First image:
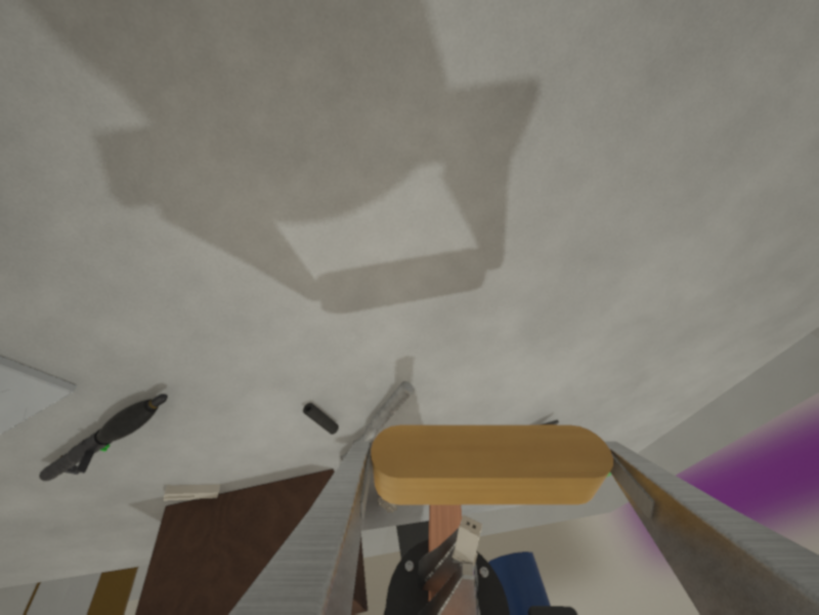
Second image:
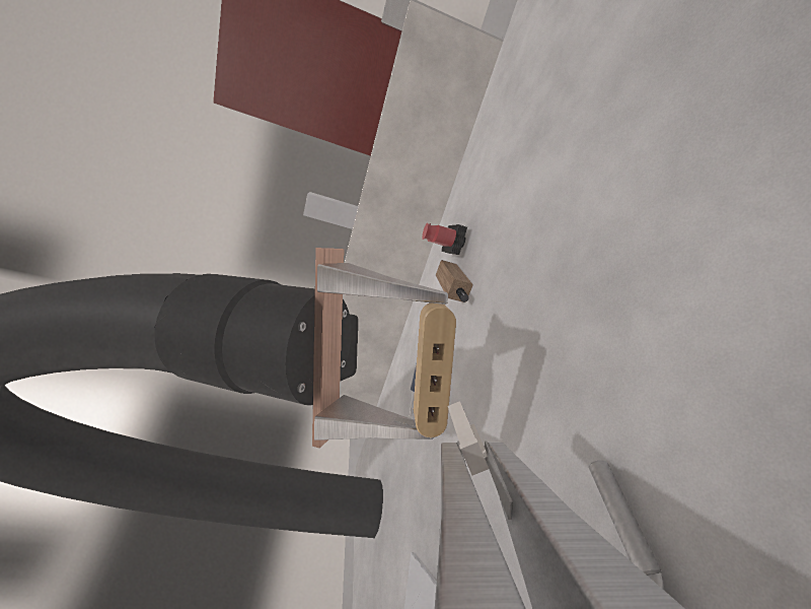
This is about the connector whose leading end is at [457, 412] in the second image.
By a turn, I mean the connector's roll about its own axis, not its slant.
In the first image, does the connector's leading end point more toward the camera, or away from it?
Toward
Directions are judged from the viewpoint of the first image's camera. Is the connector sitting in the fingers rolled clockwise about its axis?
Yes
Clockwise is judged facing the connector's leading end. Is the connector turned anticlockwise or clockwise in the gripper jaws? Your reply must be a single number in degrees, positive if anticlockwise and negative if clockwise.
-24
